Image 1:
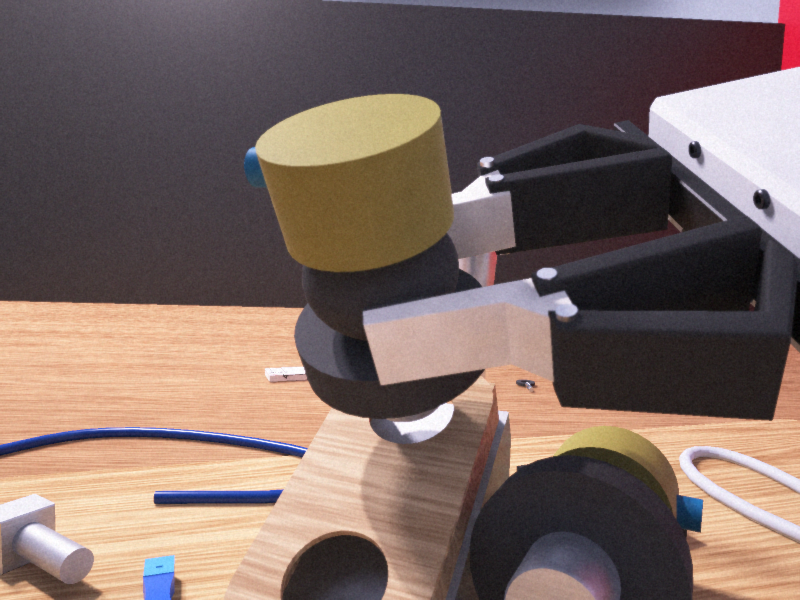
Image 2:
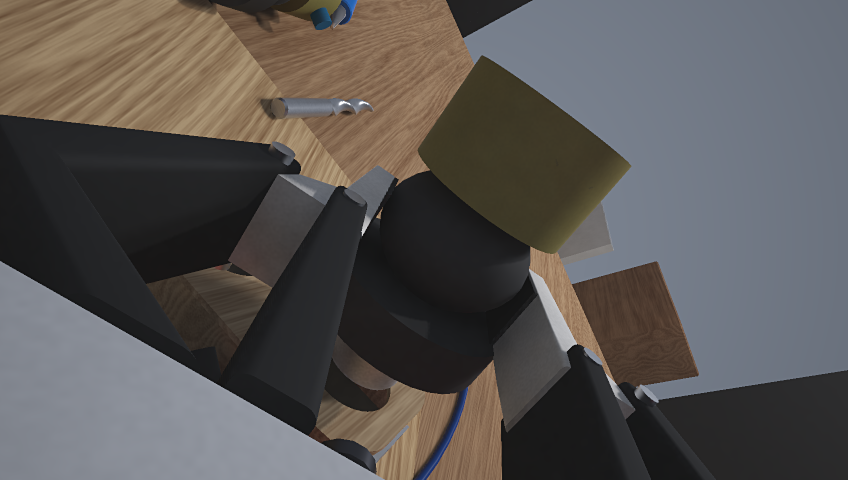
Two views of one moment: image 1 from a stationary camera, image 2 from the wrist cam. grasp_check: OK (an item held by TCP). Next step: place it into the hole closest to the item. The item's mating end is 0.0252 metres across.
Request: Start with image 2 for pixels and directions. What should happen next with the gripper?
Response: It's lined up and straight, so push it straight in.
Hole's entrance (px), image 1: (410, 410)
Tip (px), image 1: (408, 395)
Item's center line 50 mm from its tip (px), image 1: (379, 267)
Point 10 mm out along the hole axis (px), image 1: (405, 388)
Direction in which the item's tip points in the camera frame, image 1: [0.17, 0.81, 0.57]
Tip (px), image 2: (363, 358)
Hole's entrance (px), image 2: (352, 373)
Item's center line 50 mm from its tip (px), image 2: (457, 236)
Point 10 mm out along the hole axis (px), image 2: (369, 351)
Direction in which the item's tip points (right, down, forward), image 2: [-0.57, 0.76, 0.32]
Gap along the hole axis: 7 mm
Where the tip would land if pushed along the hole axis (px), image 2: (351, 373)
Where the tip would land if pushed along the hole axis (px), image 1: (412, 410)

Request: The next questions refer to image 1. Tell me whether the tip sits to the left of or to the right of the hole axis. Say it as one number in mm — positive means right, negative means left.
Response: 1

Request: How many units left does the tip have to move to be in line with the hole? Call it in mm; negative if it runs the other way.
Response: 1
